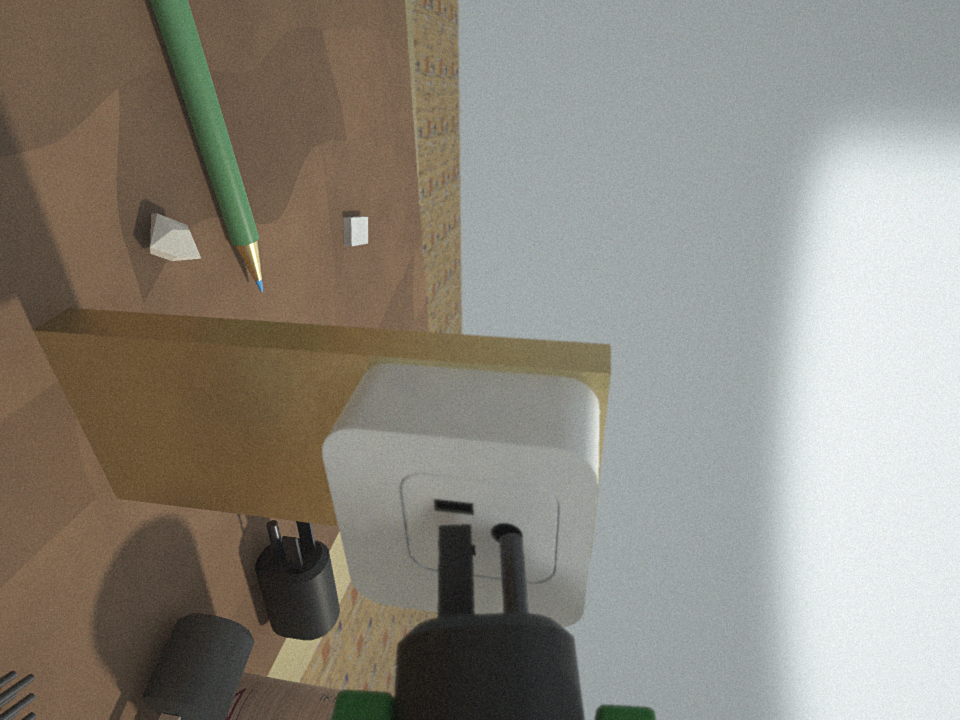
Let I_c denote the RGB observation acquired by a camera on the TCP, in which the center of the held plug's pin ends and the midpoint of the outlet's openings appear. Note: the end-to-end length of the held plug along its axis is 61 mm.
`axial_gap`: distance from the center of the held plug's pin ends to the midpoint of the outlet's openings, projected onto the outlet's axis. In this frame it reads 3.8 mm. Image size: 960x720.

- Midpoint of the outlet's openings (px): (479, 531)
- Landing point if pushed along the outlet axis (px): (485, 524)
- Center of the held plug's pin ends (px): (481, 538)

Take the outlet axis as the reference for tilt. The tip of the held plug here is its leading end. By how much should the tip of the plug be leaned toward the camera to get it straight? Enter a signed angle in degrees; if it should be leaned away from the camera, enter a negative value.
-14°

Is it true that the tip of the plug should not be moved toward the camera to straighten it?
Yes
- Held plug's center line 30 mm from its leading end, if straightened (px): (450, 684)

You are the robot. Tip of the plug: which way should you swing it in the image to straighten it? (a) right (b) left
a

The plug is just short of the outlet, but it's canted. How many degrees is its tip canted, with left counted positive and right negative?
+14°

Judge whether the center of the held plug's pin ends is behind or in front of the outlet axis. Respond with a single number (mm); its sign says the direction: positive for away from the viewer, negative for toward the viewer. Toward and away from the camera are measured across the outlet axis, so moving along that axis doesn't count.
-2.6

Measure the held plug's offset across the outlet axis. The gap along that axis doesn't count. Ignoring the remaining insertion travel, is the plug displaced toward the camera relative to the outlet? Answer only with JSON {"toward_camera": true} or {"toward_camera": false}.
{"toward_camera": true}
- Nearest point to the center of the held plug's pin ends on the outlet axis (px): (475, 545)
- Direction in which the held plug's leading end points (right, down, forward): [-0.03, -0.75, 0.66]
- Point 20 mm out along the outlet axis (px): (459, 615)
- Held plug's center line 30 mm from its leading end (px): (488, 705)

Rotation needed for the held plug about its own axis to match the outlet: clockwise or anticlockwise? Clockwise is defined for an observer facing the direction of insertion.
Anticlockwise

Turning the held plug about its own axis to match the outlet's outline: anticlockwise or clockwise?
Anticlockwise
